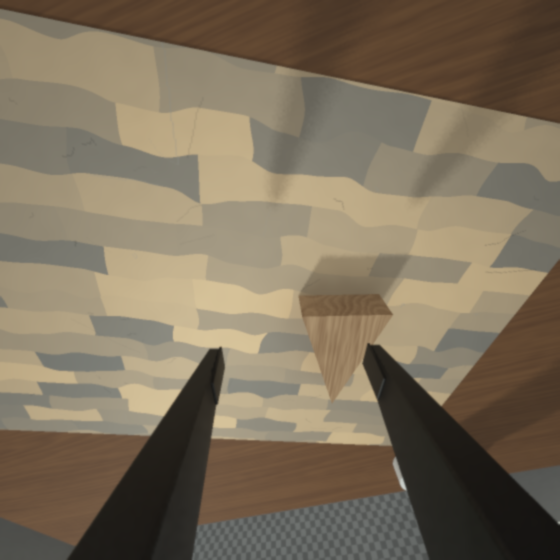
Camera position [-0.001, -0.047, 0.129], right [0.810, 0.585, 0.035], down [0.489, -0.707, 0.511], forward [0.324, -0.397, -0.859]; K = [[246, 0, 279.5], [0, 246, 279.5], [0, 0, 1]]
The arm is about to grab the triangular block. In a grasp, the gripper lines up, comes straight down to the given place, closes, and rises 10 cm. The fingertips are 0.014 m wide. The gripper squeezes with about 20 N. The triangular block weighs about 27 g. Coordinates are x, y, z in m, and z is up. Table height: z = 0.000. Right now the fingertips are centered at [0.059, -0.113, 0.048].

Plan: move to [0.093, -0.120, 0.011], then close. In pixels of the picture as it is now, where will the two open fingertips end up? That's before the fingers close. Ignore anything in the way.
[274, 337] and [374, 335]

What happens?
It's held firmly, and lifts cleanly.

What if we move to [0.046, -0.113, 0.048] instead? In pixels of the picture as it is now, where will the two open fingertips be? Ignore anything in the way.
[199, 346] and [345, 342]
